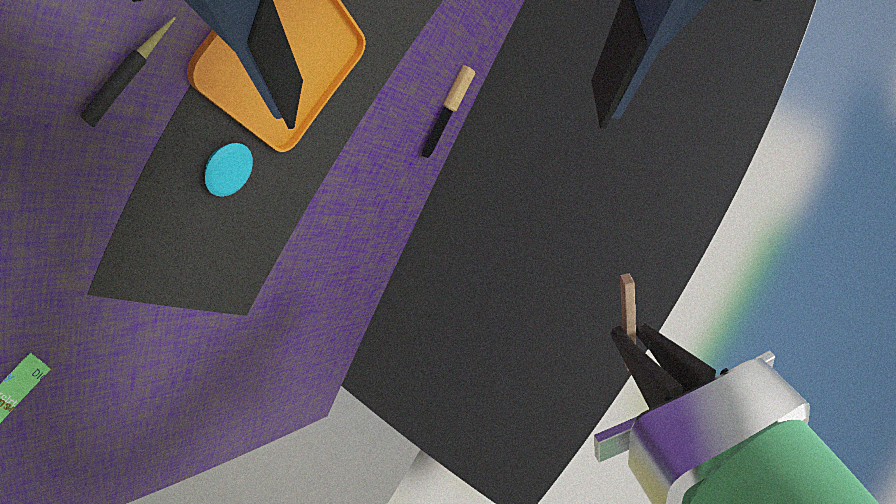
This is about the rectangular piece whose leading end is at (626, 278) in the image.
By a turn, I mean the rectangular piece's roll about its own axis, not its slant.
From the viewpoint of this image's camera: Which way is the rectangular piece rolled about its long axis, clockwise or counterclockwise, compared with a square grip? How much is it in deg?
12° clockwise

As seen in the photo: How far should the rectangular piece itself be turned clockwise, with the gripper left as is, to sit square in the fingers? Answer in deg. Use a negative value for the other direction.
-12

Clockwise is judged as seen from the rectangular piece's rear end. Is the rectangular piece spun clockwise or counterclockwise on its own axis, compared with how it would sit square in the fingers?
counterclockwise
